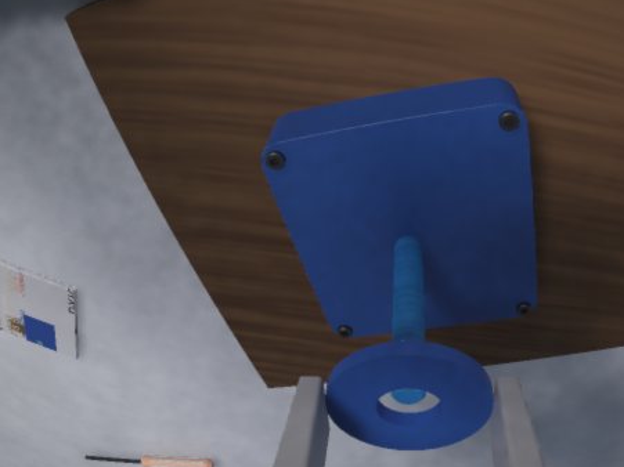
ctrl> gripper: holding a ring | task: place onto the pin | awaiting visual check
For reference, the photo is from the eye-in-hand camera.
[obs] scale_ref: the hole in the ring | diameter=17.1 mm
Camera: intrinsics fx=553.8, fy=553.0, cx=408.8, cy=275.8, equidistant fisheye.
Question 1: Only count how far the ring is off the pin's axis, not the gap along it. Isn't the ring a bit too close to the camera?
Yes
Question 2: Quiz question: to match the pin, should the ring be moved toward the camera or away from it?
Away from it
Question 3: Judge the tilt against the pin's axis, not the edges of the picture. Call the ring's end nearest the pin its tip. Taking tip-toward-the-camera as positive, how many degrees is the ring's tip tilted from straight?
-2 degrees
